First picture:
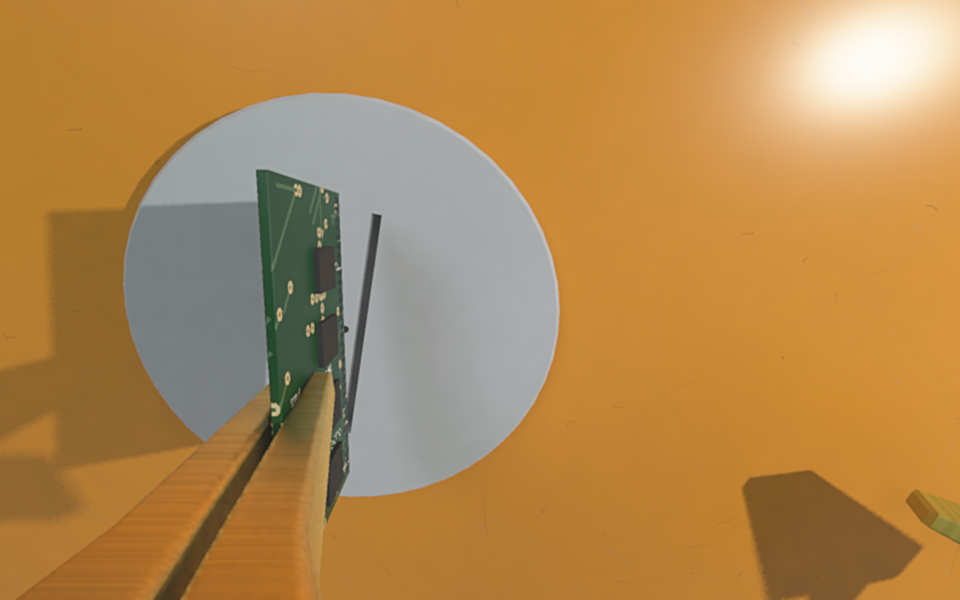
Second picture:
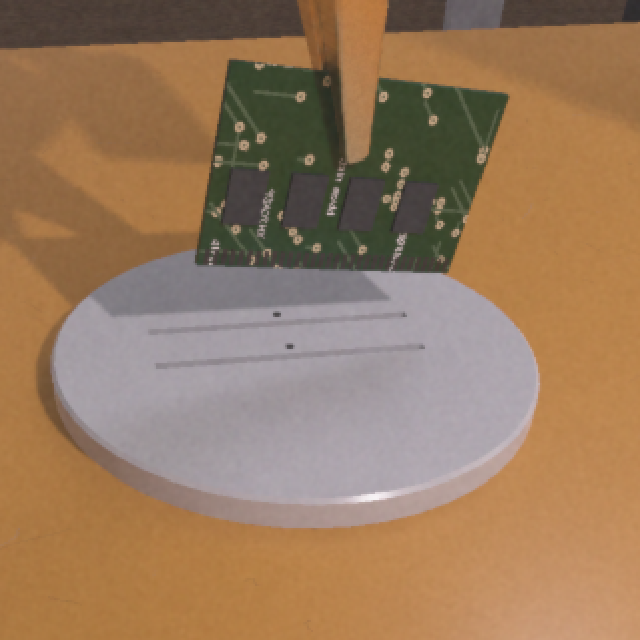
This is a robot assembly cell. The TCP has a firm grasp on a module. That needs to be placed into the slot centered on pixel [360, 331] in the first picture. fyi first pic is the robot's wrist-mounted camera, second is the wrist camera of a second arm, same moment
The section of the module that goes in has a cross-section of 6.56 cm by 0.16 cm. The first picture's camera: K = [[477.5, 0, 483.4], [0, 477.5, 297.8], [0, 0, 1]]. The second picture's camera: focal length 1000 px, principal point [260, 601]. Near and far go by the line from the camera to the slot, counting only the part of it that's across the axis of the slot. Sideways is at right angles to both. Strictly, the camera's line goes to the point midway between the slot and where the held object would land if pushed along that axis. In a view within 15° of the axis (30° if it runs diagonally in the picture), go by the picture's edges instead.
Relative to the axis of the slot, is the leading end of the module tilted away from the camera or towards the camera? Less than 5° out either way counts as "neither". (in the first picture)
Away
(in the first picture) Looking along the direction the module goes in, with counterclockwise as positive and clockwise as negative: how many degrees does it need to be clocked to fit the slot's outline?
-11.2°
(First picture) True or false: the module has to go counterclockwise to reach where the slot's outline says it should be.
False.
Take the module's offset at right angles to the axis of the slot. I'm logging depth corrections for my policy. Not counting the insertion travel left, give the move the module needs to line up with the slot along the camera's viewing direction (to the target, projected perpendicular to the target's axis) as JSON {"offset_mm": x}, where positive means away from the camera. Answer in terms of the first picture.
{"offset_mm": 7}
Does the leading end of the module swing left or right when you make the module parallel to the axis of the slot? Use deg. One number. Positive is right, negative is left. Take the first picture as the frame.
-4.9
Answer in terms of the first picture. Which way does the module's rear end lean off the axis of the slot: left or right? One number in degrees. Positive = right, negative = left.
-4.9
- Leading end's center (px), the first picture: [341, 337]
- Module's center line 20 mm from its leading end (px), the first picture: [316, 360]
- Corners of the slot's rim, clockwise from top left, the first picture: [371, 213], [381, 215], [350, 432], [341, 431]
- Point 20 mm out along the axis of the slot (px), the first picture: [343, 363]
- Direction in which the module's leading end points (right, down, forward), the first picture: [-0.06, -0.14, 0.99]
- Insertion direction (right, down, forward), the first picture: [-0.05, -0.32, 0.95]
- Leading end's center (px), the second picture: [328, 268]
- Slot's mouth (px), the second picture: [293, 356]
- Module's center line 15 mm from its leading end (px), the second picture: [345, 203]
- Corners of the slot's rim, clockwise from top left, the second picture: [156, 363], [421, 343], [425, 349], [157, 369]
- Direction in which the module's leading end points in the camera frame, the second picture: [-0.20, 0.74, 0.65]
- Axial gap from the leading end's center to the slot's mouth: 22 mm
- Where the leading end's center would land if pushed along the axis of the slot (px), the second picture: [321, 351]
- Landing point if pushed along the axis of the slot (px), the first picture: [359, 306]
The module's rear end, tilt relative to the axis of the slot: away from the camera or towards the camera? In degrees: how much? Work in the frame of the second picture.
4.2° away
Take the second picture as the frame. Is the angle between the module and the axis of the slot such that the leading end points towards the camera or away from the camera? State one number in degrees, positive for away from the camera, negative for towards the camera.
-4.2
